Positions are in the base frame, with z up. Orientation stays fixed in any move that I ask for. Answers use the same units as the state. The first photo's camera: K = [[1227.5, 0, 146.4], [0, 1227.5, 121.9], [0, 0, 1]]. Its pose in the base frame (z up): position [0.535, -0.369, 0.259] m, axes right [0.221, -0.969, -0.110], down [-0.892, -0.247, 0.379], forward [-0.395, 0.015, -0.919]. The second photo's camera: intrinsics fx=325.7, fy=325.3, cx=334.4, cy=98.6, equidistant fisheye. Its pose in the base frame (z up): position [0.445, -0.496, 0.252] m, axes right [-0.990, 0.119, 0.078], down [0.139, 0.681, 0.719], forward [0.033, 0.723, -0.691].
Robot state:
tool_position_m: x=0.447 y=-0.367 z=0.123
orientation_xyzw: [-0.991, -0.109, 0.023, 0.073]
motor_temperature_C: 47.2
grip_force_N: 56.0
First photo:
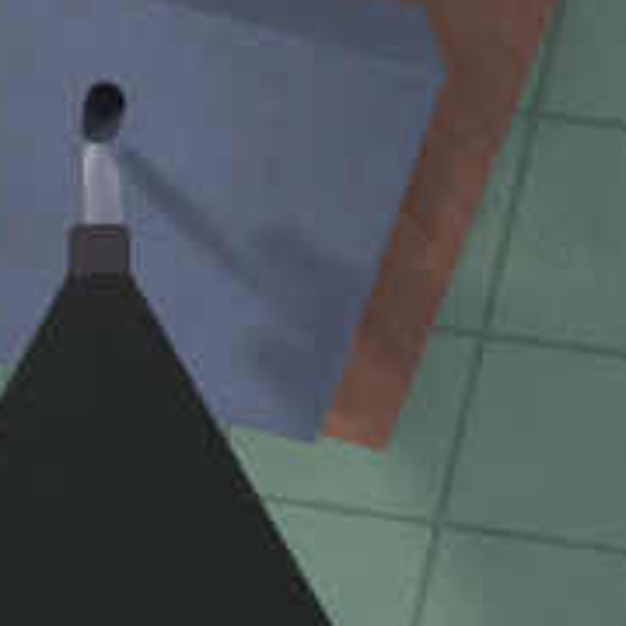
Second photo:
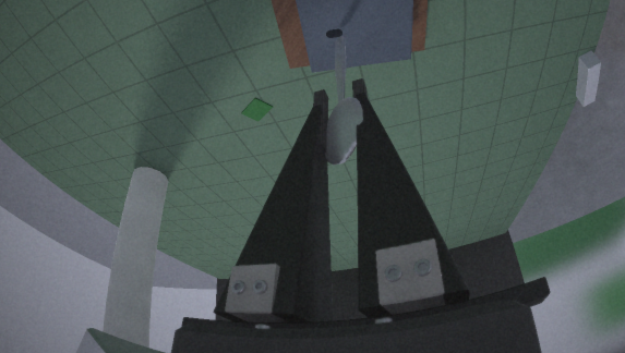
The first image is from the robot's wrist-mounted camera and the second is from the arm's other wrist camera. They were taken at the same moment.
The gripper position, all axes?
x=0.447 y=-0.367 z=0.123

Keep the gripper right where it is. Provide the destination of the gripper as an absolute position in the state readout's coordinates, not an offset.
x=0.447 y=-0.367 z=0.123

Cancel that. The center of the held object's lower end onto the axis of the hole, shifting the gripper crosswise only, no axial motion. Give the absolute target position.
x=0.450 y=-0.365 z=0.123
